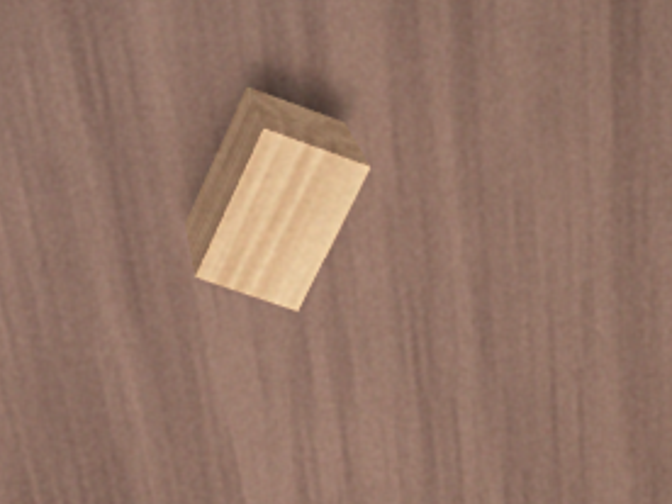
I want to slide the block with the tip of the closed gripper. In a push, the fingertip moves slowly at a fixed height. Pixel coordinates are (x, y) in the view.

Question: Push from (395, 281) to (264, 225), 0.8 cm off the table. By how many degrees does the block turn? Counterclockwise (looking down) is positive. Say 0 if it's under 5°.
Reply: -45
